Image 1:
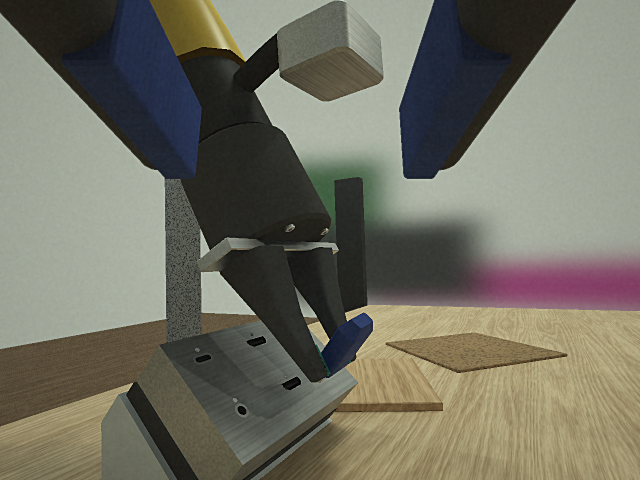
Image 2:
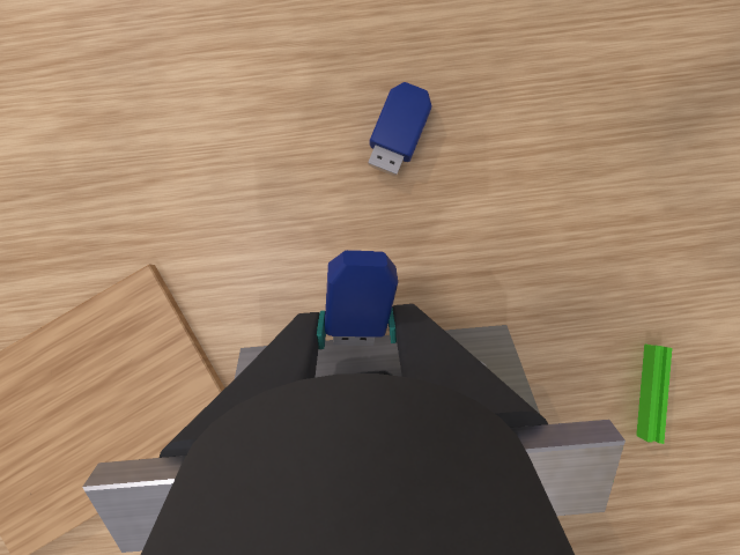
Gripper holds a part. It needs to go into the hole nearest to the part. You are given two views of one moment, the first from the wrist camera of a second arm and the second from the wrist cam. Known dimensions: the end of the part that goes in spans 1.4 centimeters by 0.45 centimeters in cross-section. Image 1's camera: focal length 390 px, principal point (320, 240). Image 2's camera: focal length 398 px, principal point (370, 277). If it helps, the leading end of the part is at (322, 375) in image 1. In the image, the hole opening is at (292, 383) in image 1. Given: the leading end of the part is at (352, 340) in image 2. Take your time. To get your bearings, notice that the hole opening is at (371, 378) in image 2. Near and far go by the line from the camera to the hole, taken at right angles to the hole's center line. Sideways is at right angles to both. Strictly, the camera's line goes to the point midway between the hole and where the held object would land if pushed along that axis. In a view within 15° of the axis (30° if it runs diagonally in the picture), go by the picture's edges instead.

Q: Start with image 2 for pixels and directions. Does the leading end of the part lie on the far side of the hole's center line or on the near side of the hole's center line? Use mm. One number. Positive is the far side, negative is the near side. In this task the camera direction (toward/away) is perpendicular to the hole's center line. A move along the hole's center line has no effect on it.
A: 8.5
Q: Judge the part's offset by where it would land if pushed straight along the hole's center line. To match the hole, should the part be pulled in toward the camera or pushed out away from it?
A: Pulled in
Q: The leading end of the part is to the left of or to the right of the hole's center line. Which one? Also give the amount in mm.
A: 4.8 mm left
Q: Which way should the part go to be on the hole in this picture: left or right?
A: right
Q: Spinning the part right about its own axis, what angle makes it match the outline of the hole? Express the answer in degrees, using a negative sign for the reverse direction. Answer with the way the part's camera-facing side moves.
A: 0
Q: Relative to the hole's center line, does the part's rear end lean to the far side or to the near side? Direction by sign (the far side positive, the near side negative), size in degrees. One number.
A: -1
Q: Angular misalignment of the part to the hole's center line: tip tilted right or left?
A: left
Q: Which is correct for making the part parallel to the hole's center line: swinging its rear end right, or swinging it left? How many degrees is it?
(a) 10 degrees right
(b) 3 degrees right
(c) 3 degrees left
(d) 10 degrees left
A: d
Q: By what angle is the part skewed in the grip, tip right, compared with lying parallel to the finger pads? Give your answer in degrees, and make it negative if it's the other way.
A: -10
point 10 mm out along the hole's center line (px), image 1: (303, 370)
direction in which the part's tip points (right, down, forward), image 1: [-0.45, 0.78, 0.43]
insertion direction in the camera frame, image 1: [-0.56, 0.78, 0.28]
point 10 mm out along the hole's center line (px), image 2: (370, 363)
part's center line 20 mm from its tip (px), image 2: (358, 304)
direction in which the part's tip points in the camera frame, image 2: [-0.11, 0.69, 0.72]
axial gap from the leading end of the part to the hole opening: 12.7 mm
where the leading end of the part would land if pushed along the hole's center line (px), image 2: (356, 360)
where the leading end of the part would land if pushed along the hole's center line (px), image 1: (308, 392)
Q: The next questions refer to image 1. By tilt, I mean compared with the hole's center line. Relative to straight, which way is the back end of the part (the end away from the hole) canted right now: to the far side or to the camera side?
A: Camera side
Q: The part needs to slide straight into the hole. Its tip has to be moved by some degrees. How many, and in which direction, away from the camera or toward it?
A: 10 degrees, toward the camera.
